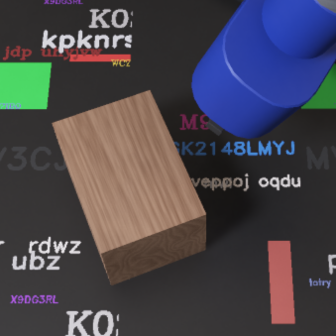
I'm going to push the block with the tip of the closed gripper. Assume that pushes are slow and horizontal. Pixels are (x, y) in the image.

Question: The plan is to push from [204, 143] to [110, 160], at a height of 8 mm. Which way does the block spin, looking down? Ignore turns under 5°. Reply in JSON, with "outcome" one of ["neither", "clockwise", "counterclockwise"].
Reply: {"outcome": "counterclockwise"}
